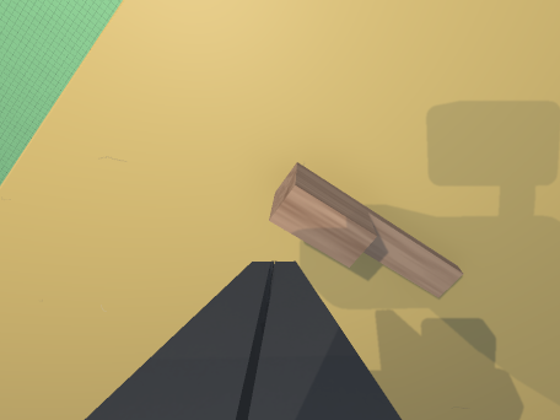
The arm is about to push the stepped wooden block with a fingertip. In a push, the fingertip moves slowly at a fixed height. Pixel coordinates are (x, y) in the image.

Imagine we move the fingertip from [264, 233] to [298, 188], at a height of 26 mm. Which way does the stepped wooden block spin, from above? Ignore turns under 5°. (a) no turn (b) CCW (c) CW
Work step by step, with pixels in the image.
In the image, it goes mostly up.
The center of mass is at [346, 225]. Projected to the push's height, it's at [348, 232].
The push's line passes left of the center of mass.
Pushing up, left of the center of mass, turns it clockwise.
Answer: c
